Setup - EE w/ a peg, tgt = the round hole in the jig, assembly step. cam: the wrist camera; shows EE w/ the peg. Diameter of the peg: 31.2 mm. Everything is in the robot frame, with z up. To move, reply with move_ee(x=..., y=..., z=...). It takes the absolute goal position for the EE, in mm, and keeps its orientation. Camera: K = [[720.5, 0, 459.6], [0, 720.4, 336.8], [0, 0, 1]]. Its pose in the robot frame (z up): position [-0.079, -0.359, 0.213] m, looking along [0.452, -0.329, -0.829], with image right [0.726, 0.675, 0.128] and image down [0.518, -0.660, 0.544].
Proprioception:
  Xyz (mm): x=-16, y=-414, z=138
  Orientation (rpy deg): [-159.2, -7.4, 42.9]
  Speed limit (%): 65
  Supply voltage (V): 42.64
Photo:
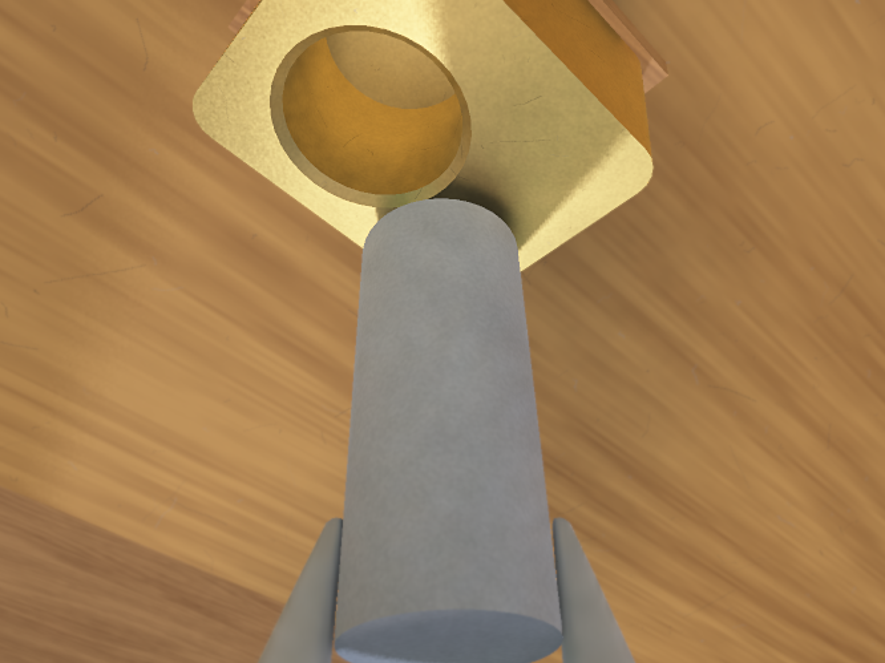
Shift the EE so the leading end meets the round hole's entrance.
move_ee(x=-43, y=-403, z=134)
